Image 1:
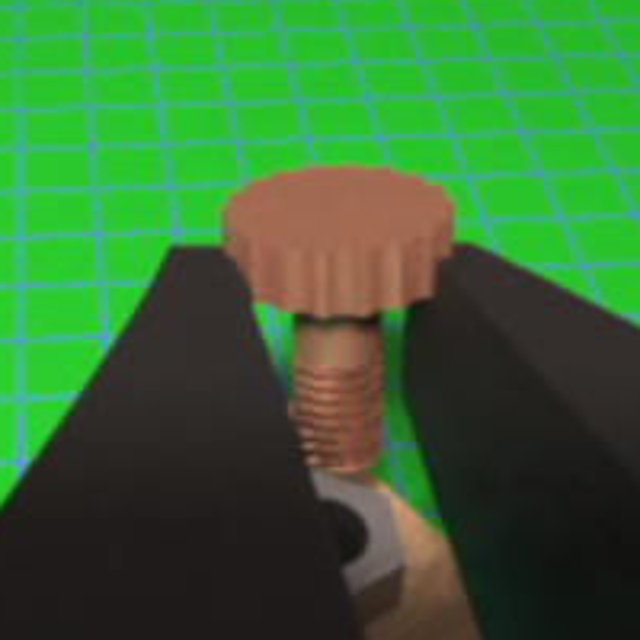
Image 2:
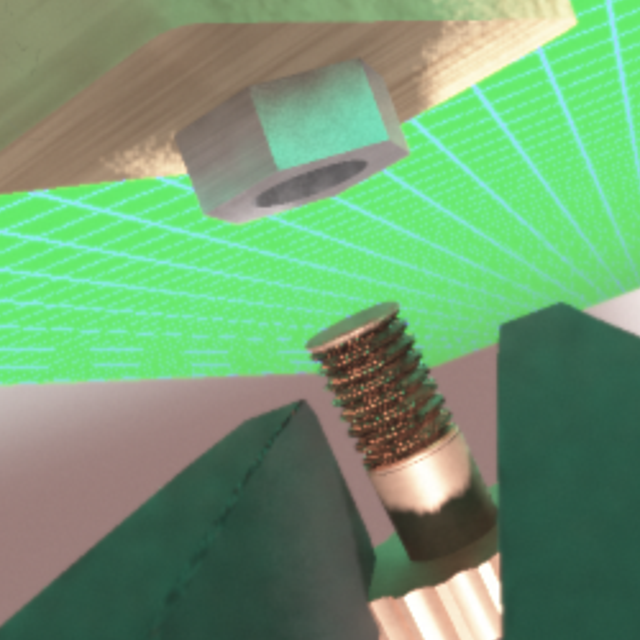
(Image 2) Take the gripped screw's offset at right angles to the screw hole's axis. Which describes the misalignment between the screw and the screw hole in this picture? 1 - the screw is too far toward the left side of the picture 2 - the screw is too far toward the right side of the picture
1
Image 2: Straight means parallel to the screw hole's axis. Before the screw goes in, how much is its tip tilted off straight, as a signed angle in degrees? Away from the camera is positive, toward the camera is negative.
-13.1°
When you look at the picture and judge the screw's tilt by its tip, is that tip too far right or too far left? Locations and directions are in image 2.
The tip is too far left.
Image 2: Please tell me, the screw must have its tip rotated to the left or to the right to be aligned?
To the right.
